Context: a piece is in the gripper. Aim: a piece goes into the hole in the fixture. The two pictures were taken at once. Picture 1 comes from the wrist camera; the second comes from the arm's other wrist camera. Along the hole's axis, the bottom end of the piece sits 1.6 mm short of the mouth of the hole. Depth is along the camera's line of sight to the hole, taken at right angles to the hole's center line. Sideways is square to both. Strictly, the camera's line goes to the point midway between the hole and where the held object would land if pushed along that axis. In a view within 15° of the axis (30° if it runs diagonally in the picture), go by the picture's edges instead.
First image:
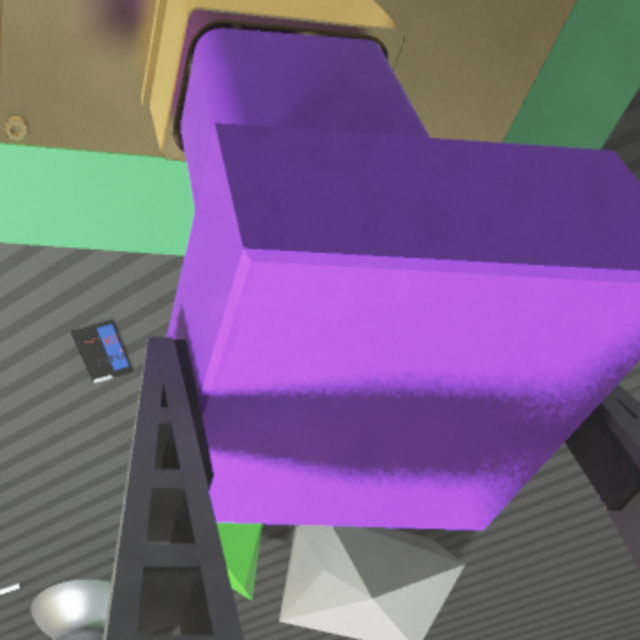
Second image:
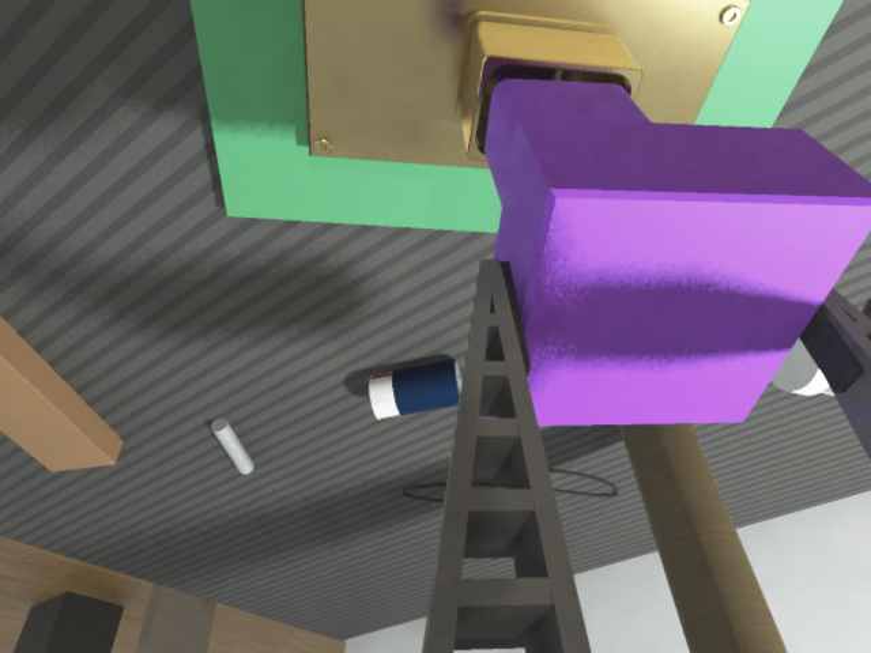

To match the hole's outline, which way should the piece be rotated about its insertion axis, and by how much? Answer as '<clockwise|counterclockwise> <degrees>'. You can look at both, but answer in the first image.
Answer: clockwise 2

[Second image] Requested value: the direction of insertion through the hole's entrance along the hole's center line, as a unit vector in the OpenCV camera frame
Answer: [-0.05, -0.73, 0.68]

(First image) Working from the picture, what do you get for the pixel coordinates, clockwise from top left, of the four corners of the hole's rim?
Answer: (198, 21), (392, 42), (345, 165), (172, 150)

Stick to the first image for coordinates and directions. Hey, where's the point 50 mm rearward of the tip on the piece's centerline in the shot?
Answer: (325, 231)

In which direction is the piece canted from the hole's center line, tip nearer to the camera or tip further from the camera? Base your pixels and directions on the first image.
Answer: Nearer

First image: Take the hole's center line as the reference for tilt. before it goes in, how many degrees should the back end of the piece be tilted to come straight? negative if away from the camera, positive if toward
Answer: +3°

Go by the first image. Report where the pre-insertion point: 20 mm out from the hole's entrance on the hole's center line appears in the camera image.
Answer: (298, 139)

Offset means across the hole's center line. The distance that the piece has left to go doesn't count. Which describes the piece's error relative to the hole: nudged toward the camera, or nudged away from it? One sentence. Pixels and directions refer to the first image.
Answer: It's nudged toward the camera.

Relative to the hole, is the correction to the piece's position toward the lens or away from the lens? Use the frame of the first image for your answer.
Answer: Away from the lens

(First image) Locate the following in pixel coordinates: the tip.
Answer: (278, 95)

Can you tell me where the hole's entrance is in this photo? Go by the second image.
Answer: (551, 117)

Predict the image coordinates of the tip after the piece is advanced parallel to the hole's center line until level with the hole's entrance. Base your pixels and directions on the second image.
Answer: (552, 122)

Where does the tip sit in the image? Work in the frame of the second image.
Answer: (553, 124)

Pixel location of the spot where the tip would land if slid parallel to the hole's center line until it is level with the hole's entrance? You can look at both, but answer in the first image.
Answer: (276, 91)

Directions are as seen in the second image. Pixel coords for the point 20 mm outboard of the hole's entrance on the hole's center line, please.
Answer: (564, 150)

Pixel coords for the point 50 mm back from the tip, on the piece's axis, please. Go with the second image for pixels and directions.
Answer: (598, 207)

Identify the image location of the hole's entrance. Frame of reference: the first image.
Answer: (277, 98)

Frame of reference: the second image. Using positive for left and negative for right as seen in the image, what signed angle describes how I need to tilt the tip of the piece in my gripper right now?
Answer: -4°

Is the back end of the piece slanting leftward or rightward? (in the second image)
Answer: It slants rightward.
